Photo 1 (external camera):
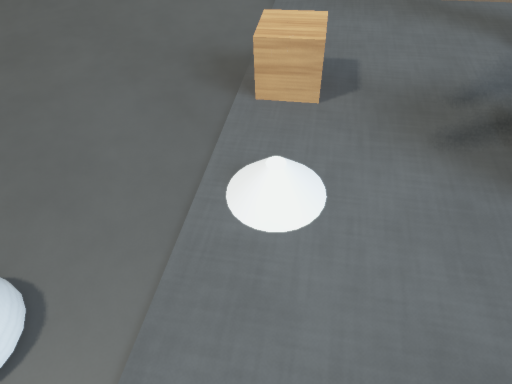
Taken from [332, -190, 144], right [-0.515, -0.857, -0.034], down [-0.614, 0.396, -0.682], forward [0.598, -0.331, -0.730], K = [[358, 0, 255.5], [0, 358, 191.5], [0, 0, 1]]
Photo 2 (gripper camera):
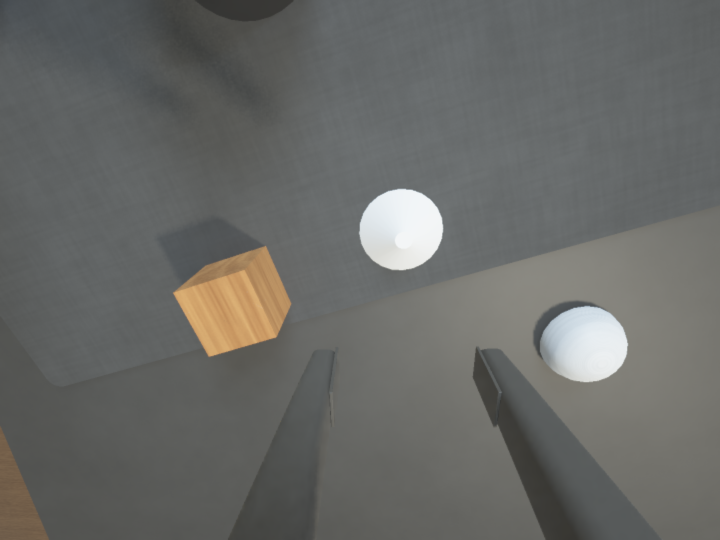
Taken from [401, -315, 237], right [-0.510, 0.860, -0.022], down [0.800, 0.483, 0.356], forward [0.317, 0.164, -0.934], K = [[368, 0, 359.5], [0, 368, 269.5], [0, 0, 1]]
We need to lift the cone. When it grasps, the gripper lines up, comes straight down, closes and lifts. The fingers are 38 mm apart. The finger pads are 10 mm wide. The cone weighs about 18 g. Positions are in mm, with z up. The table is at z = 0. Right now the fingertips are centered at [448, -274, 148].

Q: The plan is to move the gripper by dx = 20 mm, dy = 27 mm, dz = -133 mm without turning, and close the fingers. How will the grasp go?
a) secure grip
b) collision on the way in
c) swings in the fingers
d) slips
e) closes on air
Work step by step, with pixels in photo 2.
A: Open fingertips: [376, 281] and [435, 281]
Their height above the table: 15 mm
Way in: clear.
Between the pads: nothing. They close 13 mm short of it.
Answer: e

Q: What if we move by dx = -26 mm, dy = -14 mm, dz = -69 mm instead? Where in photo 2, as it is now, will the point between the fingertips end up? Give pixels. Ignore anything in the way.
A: [396, 208]

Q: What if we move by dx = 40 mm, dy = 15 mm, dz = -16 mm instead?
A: [376, 434]

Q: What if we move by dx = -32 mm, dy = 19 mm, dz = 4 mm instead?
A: [540, 312]

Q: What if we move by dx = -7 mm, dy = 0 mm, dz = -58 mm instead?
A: [401, 269]
